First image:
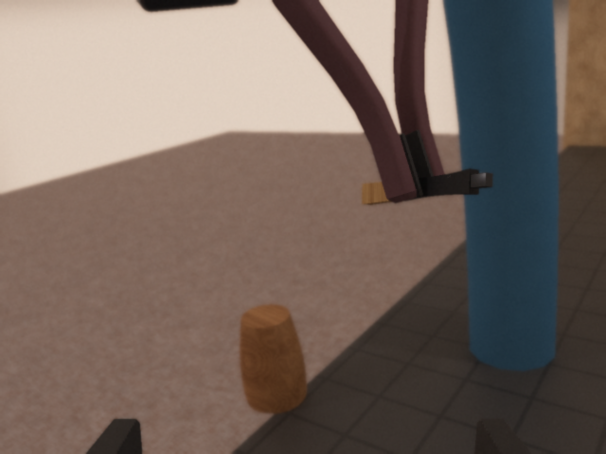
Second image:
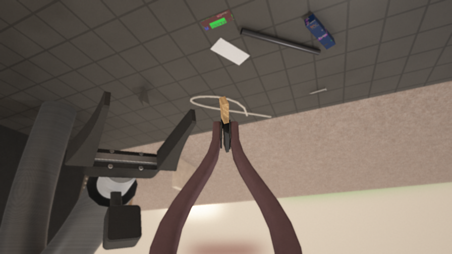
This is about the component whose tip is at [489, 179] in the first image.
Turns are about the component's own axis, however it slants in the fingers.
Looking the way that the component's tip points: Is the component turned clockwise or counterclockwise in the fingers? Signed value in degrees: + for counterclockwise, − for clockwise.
18

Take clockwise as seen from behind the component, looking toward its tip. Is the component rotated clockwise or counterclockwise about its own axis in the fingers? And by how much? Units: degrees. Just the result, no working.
counterclockwise, 18°

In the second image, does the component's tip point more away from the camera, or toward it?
away

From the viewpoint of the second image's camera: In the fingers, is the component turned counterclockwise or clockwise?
counterclockwise

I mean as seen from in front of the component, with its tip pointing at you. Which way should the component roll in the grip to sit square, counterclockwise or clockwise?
counterclockwise
